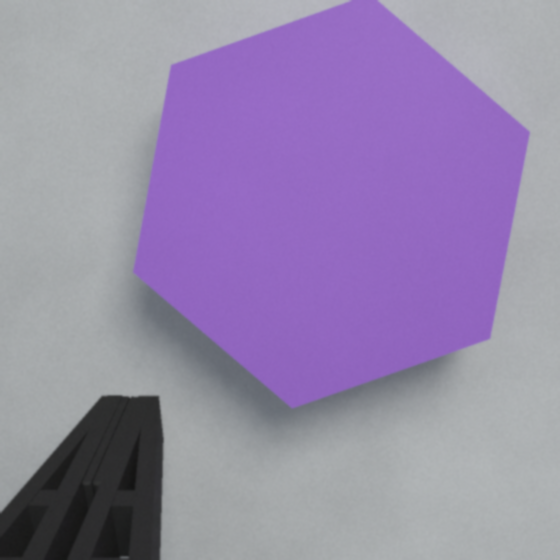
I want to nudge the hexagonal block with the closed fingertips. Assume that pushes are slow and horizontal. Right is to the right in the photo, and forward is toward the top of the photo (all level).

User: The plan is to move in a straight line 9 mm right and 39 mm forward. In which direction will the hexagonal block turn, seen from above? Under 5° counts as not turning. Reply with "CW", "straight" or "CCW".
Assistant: CW

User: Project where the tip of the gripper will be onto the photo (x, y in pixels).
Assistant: (174, 233)

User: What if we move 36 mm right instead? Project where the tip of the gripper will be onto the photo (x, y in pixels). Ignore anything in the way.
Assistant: (303, 417)
